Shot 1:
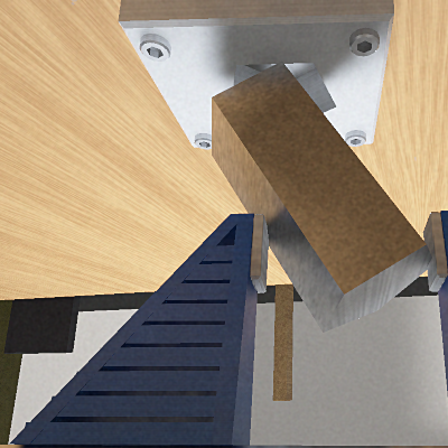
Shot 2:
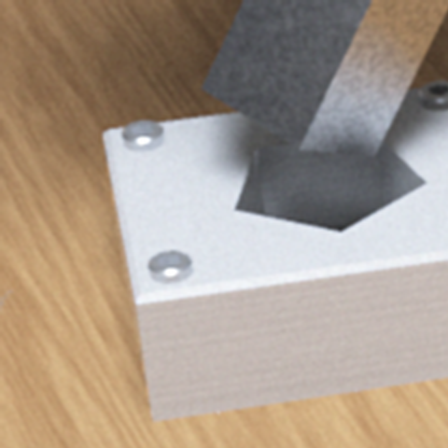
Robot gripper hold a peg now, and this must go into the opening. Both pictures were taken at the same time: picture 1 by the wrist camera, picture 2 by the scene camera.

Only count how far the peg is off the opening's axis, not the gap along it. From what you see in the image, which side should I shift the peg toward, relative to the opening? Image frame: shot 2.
The right

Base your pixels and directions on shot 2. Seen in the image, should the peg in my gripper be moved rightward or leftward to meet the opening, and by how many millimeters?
Rightward, 4.9 mm

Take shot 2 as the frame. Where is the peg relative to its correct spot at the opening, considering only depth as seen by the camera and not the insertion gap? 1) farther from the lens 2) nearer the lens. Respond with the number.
1

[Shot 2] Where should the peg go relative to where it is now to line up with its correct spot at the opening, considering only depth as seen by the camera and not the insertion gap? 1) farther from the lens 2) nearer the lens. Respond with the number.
2

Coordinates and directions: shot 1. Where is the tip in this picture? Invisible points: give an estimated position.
[258, 116]

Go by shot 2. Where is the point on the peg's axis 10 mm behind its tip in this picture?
[313, 50]

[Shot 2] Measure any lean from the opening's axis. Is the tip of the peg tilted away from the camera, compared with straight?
No

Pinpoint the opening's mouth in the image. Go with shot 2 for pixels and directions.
[326, 180]

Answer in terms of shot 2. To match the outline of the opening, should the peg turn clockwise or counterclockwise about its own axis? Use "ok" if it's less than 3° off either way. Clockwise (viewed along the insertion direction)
ok

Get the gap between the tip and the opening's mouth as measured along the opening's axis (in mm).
9.0

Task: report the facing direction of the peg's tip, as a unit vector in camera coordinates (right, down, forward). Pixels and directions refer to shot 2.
[-0.47, 0.83, 0.29]

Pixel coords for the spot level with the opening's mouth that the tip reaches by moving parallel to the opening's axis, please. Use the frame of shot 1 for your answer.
[259, 82]

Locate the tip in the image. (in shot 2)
[284, 111]

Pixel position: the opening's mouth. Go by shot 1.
[281, 97]

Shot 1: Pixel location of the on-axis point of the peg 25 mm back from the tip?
[313, 195]

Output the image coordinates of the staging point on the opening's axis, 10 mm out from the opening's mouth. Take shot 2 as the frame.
[320, 120]

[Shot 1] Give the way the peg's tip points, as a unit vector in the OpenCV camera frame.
[-0.52, -0.78, 0.34]

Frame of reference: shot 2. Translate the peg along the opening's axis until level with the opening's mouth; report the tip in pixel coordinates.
[290, 166]

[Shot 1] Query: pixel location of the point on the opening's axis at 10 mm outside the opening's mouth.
[280, 133]
